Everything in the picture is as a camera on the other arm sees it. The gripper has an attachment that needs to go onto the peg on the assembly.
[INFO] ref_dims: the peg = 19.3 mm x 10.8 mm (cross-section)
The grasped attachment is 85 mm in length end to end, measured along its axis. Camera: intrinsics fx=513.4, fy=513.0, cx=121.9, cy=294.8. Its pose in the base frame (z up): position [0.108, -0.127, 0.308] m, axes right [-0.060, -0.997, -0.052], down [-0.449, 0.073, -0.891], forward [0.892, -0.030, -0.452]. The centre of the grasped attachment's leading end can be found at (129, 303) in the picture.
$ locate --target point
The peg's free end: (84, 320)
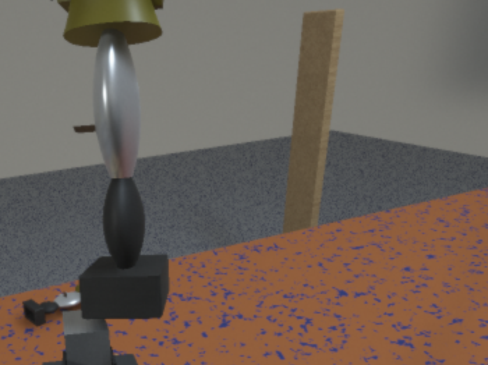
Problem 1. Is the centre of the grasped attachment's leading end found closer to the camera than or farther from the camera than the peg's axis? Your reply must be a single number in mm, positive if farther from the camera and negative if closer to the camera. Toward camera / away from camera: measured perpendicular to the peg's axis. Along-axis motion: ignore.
5
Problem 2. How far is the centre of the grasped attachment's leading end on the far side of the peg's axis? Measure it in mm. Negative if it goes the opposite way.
5
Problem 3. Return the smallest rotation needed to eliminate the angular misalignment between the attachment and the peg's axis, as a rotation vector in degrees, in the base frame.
[0, -1, 0]
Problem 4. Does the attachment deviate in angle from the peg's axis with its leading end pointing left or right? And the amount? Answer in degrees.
0 deg
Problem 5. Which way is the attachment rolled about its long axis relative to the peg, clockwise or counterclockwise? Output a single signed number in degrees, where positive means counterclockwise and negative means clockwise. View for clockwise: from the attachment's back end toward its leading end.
-17
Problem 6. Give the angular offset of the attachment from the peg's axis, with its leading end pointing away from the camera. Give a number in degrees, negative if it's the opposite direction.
-1
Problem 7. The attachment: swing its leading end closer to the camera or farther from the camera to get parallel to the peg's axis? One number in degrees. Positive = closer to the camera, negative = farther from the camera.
-1
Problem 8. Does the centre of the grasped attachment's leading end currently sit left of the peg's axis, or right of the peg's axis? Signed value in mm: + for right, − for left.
12
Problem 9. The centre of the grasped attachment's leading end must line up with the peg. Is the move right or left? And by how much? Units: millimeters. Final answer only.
Left, 12 mm
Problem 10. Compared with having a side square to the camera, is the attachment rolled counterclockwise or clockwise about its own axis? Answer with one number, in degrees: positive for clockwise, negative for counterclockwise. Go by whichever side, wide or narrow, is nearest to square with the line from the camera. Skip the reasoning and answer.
9
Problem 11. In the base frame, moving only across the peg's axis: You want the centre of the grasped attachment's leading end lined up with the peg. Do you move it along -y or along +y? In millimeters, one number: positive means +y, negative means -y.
12
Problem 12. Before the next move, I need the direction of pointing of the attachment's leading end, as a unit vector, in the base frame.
[-0.22, 0.00, -0.98]
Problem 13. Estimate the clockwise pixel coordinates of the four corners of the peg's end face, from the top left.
(62, 311), (101, 307), (109, 330), (64, 334)
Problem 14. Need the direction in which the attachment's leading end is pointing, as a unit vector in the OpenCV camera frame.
[0.06, 0.97, 0.25]
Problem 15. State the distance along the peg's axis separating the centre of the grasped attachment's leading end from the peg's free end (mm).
2 mm
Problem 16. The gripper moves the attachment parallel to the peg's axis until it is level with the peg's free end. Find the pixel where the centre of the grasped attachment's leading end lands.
(129, 311)
